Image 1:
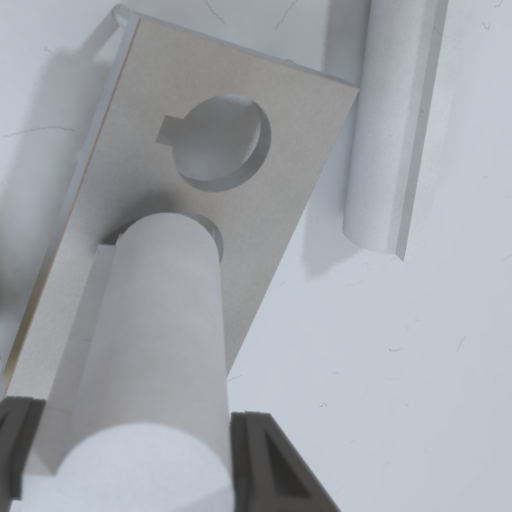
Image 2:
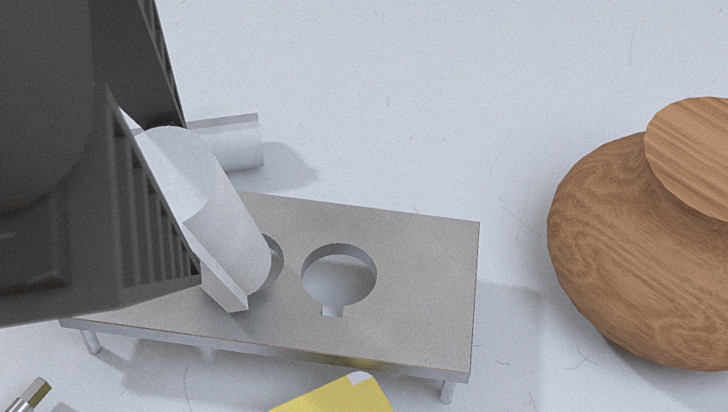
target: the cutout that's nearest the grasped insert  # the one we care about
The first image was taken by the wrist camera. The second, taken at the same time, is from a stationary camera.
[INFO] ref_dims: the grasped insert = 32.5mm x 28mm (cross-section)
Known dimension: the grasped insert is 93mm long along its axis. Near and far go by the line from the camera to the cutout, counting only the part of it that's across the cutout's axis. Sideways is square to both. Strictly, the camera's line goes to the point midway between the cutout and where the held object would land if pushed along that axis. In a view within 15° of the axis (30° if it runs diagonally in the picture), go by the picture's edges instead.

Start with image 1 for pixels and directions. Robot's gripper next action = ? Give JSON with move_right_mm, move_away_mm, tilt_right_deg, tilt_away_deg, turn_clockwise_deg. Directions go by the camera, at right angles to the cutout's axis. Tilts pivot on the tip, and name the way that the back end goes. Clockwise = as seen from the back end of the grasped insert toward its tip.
{"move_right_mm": 2.9, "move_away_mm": 6.8, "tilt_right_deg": 13, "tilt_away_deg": 18, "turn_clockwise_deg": 16}
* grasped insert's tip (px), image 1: [167, 261]
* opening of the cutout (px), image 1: [176, 257]
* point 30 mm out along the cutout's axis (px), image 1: [213, 318]
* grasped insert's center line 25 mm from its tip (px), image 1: [162, 303]
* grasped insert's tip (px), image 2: [233, 261]
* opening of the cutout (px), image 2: [245, 261]
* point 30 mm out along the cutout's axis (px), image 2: [239, 211]
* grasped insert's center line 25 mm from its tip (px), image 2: [218, 243]
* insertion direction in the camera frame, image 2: [-0.04, 0.63, 0.78]
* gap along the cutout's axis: 8.9 mm
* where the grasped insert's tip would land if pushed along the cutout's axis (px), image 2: [235, 275]
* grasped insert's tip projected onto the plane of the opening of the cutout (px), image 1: [157, 245]
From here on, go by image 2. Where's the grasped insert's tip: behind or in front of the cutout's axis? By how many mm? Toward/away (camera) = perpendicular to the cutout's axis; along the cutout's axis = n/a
in front, 5.7 mm
